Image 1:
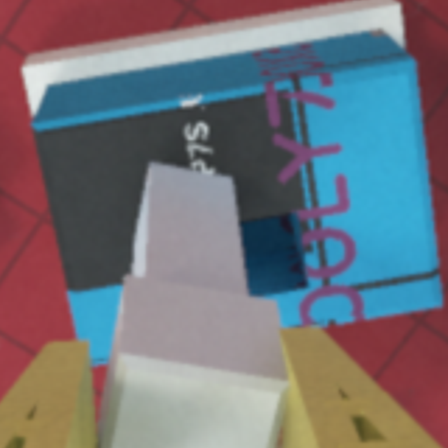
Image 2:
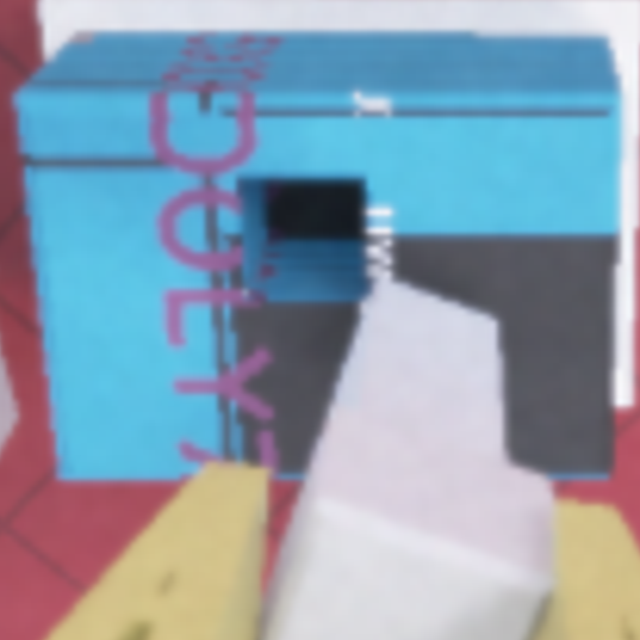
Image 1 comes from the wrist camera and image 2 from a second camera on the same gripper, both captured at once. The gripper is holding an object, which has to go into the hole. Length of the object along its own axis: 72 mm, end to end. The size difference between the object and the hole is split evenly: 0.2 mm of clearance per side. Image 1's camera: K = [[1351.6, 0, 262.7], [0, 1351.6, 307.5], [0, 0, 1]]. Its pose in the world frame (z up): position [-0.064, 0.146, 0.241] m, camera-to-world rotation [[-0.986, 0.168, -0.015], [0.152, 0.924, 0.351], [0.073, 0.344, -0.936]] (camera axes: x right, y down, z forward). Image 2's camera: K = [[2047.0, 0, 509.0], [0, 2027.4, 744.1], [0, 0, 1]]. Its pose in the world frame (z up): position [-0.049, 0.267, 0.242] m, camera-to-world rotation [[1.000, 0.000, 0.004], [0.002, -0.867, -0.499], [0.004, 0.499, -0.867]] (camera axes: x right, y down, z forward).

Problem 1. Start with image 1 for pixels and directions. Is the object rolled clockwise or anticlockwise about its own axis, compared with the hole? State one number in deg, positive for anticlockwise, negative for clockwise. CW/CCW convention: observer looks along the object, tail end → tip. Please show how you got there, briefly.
Across its tip, its midline runs from (142, 201) to (223, 216)
Matched to the hole, that would run from (142, 215) to (224, 202)
So it's rolled about 21° clockwise
Answer: -21
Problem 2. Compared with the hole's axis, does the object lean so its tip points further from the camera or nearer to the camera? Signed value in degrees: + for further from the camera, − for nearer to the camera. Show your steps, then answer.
If it were straight, the object would be seen about 16° from end-on
It's seen about 19° from end-on
Its tail end leans 19 - 16 = 3° further from the camera, so its tip points nearer to the camera
Answer: -3
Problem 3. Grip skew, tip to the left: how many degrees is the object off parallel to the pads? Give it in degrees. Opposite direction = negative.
-1
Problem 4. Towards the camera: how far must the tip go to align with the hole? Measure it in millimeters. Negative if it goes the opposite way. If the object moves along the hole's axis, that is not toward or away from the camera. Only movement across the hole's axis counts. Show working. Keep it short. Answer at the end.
Image 1: tip at (183, 208), hole at (263, 257)
Image 2: tip at (416, 355), hole at (305, 240)
Let g be the gap along the axis, d the offset away from image 1's camera, and s the offset to the right in image 1
s ≈ -10.8 mm
In image 1 it looks -9.7 mm out along the axis: 0.32 g + 0.95 d + 0.08 s = -9.7
In image 2 it looks 7.3 mm out along the axis: 0.29 g - 0.91 d + 0.29 s = 7.3
Solving: g = 3.3 mm, d = -10.4 mm
Answer: -10.4
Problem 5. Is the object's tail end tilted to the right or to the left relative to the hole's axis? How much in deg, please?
1° left
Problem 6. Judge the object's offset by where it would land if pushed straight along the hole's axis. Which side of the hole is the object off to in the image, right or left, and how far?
Left, 10.8 mm
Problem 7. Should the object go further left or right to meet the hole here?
right
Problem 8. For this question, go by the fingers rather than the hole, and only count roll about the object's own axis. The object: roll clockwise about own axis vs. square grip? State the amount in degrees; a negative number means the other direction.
14
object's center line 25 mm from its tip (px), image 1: (184, 271)
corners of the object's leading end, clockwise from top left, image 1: (150, 162), (232, 177), (215, 254), (135, 239)
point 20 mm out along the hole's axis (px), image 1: (274, 301)
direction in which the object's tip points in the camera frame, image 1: [-0.06, -0.40, 0.92]
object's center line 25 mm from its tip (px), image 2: (411, 435)
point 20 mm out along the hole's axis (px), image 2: (286, 303)
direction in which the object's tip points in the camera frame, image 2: [-0.02, -0.45, 0.89]
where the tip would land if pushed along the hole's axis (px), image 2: (417, 344)
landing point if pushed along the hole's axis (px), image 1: (183, 203)
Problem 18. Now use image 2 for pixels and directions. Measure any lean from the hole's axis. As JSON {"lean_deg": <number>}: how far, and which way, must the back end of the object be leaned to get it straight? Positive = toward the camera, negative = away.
{"lean_deg": -3}
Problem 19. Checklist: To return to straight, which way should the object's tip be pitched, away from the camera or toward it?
The tip should be pitched 3° toward the camera.
